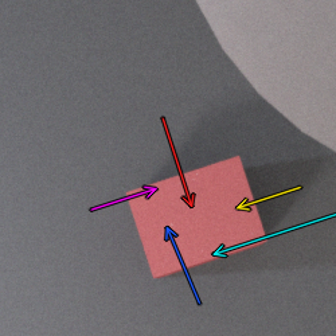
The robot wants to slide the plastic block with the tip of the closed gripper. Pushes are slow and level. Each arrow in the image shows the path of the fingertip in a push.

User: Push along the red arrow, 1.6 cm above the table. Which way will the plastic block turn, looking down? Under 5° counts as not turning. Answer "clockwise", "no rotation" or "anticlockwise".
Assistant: no rotation
